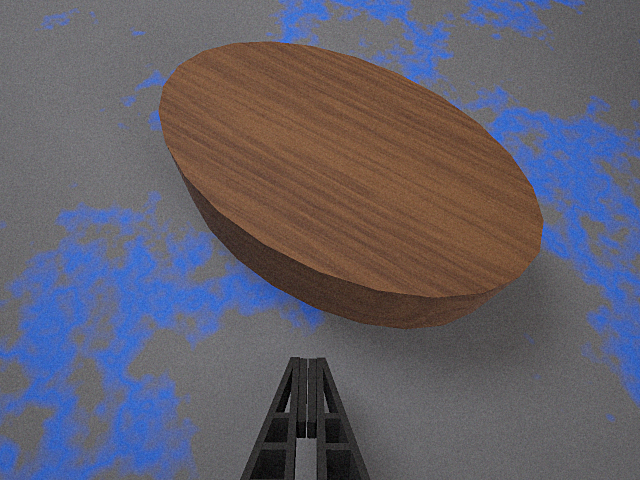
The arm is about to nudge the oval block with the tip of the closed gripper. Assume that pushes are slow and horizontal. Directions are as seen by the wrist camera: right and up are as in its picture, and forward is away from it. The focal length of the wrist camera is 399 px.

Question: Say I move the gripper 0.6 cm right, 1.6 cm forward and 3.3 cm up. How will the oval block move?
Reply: It slides along with almost no turn.
